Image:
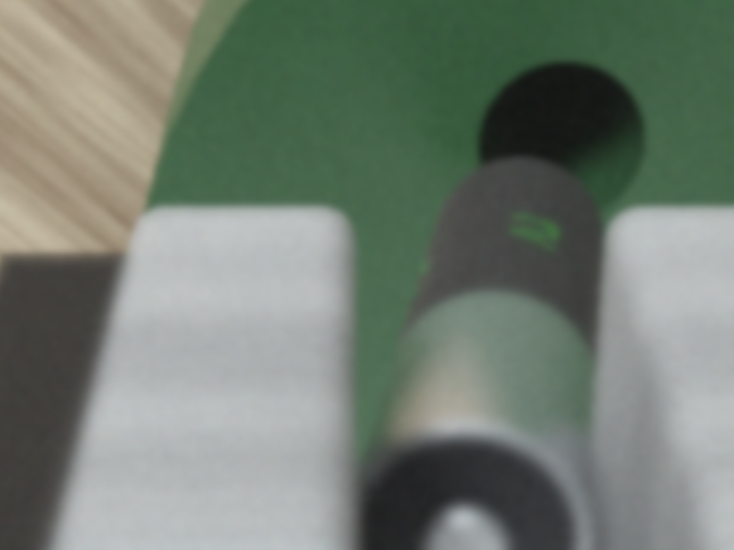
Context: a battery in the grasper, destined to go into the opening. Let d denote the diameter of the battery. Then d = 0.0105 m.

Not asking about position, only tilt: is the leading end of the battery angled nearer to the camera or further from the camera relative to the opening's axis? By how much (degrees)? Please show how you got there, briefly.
Leading end at [519, 239]
30 mm back along its center line: [488, 418]
If it were straight, that would be at [565, 466]
The difference has a component of 61.8 px nearer to the camera
At about 18.16 px/mm, that's 61.8 / 18.16 = 3.4 mm
Its rear end leans asin(3.4 / 30) = 7° that way, so its leading end points further from the camera
=> Further, 7 degrees
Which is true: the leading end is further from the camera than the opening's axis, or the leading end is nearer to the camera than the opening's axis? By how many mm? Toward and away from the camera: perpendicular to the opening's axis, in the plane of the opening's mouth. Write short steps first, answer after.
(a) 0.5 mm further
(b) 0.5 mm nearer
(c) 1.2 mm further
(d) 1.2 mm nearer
Leading end at [519, 239], opening at [561, 144]
Gap along the axis ≈ 11.2 mm
Pushed straight in, it lands at [507, 177]
Its miss has a component of 17.7 px further from the camera
Scale that way ≈ 14.29 px/mm
Offset = 17.7 / 14.29 = 1.2 mm
=> c
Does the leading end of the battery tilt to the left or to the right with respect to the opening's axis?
Right
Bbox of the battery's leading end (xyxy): [439, 159, 601, 316]
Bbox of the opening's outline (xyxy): [478, 61, 645, 223]
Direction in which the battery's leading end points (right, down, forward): [0.13, -0.44, 0.89]
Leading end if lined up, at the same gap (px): [578, 204]
